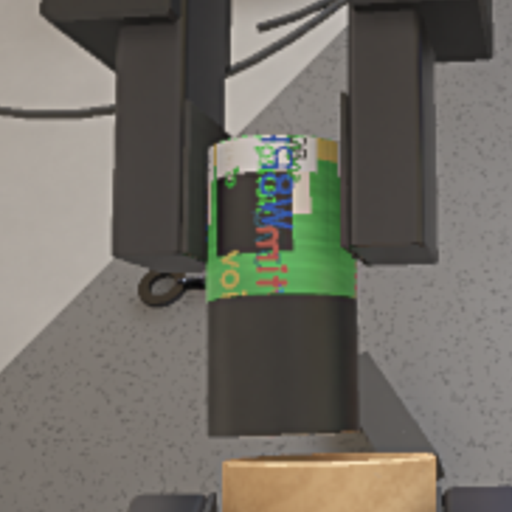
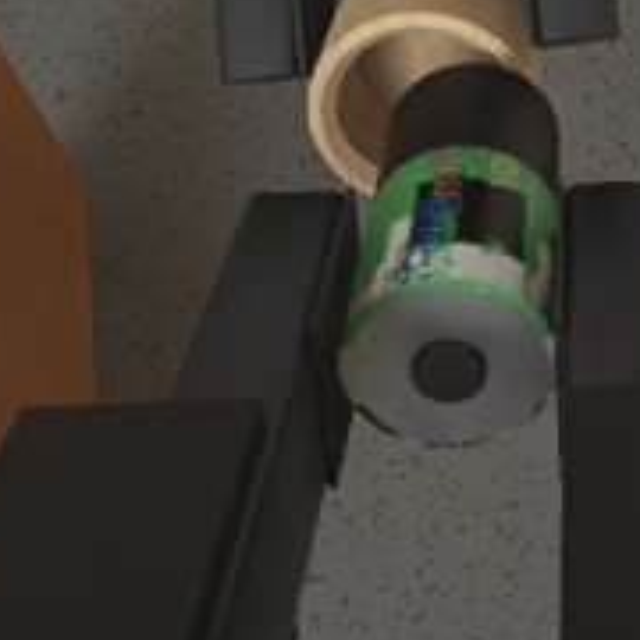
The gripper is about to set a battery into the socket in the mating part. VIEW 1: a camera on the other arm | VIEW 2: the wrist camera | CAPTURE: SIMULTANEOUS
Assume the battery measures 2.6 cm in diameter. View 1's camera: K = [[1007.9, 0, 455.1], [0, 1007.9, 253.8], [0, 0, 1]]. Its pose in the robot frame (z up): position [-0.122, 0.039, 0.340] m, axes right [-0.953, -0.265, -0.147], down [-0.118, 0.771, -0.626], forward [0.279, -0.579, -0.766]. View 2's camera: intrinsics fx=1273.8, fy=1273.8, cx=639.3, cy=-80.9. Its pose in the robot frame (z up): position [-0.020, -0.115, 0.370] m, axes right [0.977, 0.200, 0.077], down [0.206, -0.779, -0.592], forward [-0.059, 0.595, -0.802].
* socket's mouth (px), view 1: (330, 457)
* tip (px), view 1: (284, 434)
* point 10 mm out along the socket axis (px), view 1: (330, 397)
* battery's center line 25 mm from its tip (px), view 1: (283, 290)
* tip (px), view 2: (474, 135)
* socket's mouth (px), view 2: (422, 115)
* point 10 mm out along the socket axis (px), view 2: (414, 151)
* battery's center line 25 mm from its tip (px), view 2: (463, 236)
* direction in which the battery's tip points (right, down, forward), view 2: [-0.06, -0.39, 0.92]
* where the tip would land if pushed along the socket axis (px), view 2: (476, 121)
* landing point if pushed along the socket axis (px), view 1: (284, 457)
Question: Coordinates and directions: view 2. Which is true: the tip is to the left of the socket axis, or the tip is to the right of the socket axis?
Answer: right
